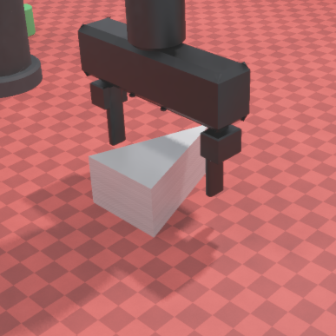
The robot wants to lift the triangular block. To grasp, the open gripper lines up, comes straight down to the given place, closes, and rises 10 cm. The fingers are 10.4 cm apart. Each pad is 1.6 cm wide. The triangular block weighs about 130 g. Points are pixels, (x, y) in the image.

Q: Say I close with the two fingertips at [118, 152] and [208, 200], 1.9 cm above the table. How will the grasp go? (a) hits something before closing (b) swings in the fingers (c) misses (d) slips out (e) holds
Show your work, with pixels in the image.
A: Way in: clear.
The fingers overlap it by 2.3 cm from their tips.
Width at the pads: 4.2 cm
Once gripped, the pads press on it about 20° from head-on.
Weight: about 130 g
Center of mass: [152, 177], 0.9 cm horizontally from the middle of where it's gripped
The pads can hold that.
Answer: e
